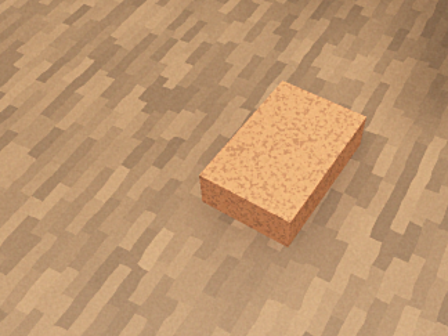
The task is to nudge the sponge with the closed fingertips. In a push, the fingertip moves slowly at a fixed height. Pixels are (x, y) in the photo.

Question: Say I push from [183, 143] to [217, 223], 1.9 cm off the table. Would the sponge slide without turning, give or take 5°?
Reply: No
